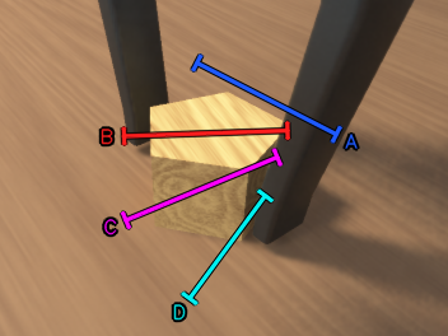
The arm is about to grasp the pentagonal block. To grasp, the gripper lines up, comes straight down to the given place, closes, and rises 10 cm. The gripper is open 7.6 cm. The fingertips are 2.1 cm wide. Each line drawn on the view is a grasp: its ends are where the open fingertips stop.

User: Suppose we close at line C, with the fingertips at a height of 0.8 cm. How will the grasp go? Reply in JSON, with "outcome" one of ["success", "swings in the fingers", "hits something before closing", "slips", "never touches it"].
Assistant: {"outcome": "success"}
